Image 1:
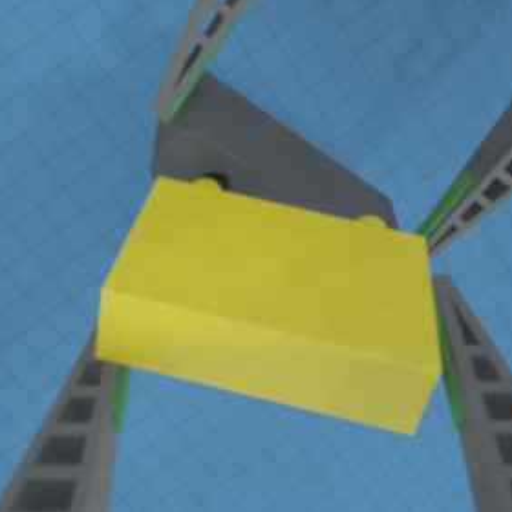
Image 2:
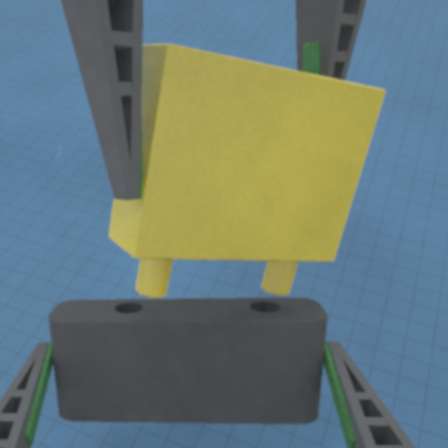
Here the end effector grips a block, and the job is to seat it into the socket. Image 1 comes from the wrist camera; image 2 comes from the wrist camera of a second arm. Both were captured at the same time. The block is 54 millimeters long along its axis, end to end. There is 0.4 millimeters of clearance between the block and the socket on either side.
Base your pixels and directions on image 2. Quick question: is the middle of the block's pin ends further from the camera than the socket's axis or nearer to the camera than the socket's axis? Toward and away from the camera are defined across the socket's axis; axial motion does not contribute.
nearer

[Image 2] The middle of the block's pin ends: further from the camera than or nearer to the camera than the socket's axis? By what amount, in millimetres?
nearer, 9.4 mm

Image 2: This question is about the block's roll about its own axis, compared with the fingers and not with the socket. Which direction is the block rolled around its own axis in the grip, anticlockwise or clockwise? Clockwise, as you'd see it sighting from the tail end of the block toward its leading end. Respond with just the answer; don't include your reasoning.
clockwise

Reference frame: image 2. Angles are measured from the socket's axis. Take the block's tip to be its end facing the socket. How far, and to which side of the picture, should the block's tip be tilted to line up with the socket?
11° to the right

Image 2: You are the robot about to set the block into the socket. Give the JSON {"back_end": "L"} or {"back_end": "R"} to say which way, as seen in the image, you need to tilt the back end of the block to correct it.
{"back_end": "L"}

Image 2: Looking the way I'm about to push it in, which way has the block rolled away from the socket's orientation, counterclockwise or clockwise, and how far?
Counterclockwise, 29°.

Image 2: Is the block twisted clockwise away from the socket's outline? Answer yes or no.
No
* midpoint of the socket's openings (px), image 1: [275, 225]
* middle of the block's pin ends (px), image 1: [287, 210]
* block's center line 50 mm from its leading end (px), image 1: [262, 350]
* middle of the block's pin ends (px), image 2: [216, 292]
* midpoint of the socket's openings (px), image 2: [196, 307]
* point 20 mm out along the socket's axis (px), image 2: [195, 238]
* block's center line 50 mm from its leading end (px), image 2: [262, 86]
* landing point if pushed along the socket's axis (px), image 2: [216, 319]
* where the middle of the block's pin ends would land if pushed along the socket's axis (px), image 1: [285, 190]

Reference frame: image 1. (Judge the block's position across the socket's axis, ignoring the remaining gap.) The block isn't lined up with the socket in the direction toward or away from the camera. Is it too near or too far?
Too near

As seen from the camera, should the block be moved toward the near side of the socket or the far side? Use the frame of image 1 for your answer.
far
